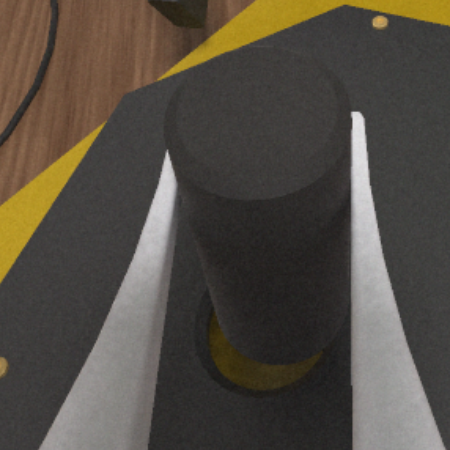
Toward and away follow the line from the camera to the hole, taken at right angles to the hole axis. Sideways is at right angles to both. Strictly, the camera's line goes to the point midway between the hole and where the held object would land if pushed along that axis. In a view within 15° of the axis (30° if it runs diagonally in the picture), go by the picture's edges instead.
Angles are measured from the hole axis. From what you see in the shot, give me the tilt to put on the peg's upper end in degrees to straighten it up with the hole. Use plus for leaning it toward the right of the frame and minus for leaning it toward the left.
-6°
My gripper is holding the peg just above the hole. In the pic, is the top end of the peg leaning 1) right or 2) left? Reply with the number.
1
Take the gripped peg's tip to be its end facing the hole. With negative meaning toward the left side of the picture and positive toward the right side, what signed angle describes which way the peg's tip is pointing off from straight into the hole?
-6°
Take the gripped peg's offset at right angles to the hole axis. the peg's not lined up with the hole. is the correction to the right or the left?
to the left
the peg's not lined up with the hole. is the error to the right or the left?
to the right
